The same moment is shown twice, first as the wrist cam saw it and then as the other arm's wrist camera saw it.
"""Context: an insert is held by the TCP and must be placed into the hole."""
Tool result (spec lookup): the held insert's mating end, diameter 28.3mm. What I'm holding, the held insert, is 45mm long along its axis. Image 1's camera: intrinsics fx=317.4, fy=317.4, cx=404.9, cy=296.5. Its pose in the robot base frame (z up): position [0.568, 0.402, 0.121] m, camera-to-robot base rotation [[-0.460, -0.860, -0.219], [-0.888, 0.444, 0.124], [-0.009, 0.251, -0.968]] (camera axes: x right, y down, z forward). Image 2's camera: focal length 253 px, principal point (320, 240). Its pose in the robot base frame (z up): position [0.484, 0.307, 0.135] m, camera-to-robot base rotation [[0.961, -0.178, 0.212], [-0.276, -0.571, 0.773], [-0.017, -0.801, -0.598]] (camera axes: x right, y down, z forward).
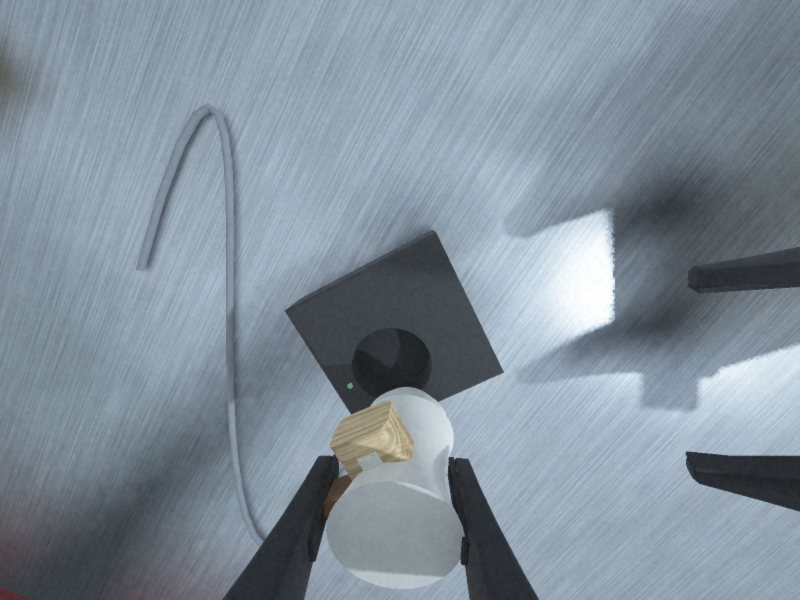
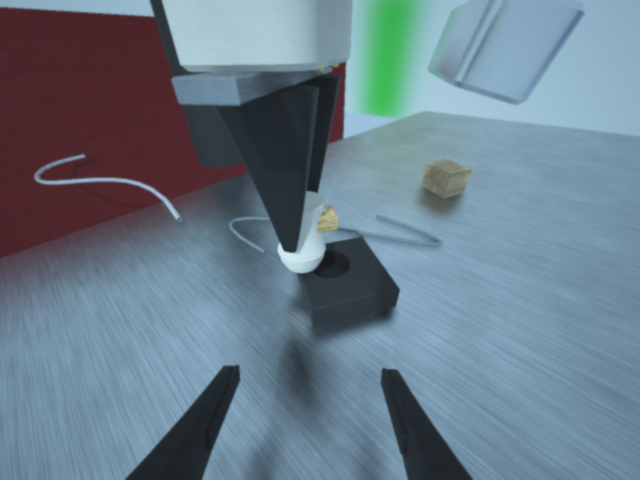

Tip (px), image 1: (407, 414)
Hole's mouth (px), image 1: (391, 365)
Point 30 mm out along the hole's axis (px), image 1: (386, 418)
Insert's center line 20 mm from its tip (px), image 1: (403, 455)
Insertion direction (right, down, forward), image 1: [0.01, -0.25, 0.97]
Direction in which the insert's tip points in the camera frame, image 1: [0.07, -0.26, 0.96]
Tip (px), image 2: (302, 262)
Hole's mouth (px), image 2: (329, 263)
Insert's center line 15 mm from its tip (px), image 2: (301, 243)
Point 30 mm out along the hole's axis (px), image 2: (329, 227)
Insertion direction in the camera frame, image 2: [0.02, 0.80, 0.60]
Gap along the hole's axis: 0.0032 m
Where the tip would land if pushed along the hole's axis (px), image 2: (302, 265)
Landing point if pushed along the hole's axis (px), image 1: (407, 409)
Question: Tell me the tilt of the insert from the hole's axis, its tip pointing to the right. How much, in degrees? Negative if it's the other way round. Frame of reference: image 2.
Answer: 0
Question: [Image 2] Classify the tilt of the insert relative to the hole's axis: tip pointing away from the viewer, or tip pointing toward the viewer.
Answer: Toward
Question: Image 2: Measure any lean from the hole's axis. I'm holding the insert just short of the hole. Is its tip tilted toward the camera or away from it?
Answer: Toward the camera.
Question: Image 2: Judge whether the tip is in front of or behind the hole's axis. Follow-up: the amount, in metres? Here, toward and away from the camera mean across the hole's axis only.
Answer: In front, 0.0015 m
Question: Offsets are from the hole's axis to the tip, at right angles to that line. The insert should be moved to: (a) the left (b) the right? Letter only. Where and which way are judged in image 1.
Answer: a
